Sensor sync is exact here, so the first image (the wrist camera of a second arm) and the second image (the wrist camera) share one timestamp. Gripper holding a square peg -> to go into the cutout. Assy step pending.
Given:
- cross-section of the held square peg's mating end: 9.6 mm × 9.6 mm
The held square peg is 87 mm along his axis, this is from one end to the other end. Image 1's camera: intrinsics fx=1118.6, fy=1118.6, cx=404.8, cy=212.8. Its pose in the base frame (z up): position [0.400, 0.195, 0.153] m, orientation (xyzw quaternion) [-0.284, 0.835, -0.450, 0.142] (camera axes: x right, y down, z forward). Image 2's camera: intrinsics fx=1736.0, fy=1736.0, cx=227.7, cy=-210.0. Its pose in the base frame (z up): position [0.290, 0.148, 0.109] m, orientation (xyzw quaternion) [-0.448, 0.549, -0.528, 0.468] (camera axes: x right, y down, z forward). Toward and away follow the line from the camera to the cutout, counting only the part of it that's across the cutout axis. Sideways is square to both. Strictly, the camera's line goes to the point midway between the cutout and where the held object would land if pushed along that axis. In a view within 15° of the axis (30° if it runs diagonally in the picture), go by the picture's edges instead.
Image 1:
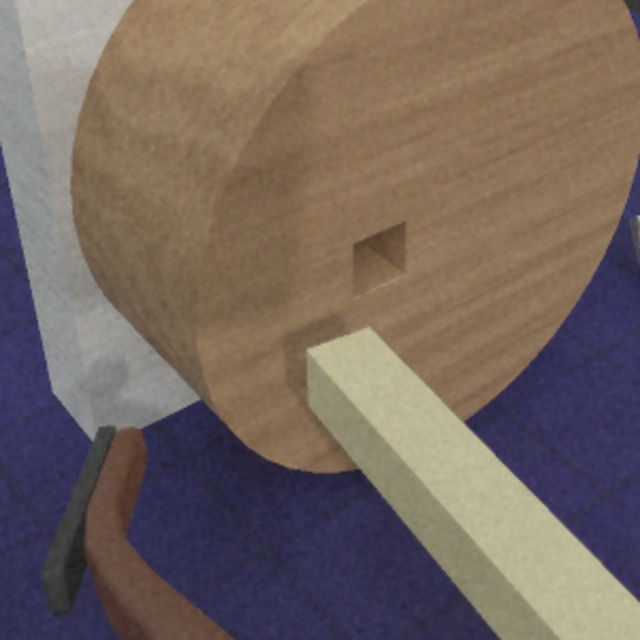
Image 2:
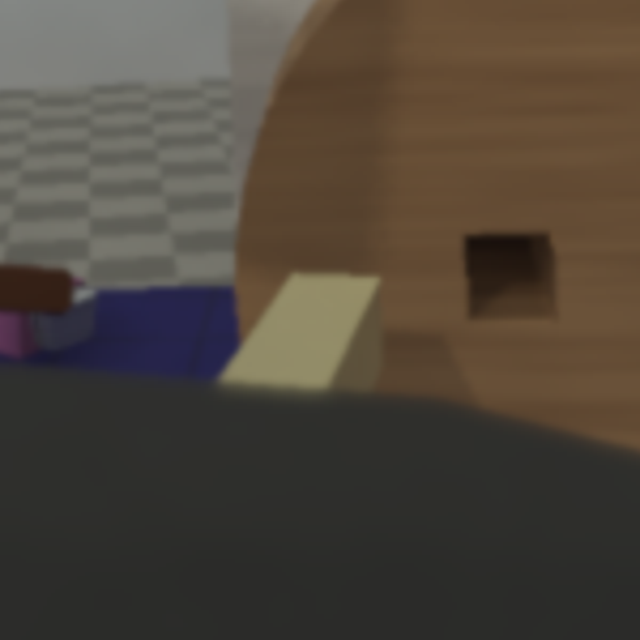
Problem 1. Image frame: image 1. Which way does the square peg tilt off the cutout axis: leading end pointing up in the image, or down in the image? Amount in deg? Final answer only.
4° up
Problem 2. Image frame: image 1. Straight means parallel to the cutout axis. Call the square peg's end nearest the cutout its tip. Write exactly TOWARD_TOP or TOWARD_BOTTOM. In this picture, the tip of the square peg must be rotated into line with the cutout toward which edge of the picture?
TOWARD_BOTTOM
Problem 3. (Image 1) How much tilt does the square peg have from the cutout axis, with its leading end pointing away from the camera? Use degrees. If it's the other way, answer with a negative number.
6
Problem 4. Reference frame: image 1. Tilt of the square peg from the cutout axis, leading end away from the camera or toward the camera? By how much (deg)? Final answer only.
6° away
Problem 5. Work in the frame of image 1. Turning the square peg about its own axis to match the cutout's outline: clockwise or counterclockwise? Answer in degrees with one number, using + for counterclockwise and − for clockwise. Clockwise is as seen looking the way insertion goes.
1
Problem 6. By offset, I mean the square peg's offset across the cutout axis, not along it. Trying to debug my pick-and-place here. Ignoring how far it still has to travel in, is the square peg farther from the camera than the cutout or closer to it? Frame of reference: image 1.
Closer
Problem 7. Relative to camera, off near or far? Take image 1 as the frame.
Near
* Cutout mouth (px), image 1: (380, 260)
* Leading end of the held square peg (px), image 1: (337, 365)
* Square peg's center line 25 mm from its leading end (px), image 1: (439, 478)
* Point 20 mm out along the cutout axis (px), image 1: (466, 325)
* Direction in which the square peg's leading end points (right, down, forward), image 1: [-0.53, -0.44, 0.72]
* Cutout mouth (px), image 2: (510, 278)
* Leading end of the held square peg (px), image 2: (337, 319)
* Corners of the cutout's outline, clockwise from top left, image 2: (464, 235), (553, 233), (556, 321), (468, 323)
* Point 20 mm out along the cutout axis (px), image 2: (527, 332)
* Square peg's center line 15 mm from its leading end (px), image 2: (316, 359)
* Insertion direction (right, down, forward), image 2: [0.08, -0.01, 1.00]
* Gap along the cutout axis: 16.0 mm
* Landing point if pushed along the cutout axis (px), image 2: (339, 277)
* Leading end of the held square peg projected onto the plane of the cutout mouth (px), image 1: (271, 307)
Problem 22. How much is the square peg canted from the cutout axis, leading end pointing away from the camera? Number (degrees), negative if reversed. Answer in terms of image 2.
3
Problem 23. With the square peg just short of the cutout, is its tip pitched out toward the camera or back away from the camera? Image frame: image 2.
Back away from the camera
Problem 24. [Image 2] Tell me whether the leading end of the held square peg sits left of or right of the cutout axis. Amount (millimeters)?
19.9 mm left
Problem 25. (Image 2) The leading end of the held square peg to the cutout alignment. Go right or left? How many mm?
19.9 mm right
